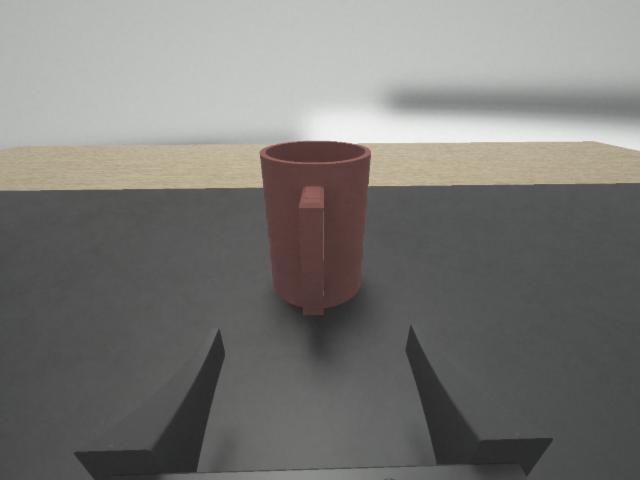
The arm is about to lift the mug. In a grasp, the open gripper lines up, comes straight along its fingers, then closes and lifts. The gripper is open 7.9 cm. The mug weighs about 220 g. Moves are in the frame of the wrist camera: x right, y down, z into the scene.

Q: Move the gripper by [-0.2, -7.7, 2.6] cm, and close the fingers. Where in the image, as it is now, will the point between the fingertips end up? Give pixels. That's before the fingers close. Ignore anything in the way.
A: [313, 173]

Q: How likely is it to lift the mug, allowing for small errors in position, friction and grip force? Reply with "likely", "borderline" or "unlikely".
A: unlikely

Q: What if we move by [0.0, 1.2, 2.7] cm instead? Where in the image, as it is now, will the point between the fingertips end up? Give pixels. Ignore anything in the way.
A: [316, 345]

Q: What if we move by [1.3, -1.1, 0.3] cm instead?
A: [346, 312]

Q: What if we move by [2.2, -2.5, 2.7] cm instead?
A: [358, 272]
